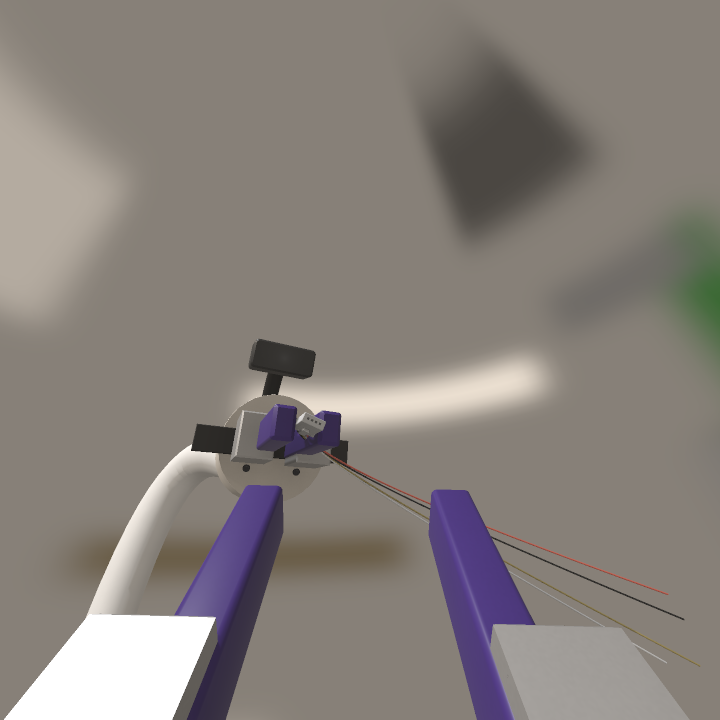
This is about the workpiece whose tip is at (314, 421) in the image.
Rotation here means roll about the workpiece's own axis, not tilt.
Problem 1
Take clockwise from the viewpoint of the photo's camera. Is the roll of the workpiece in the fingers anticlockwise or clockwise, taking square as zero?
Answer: Clockwise
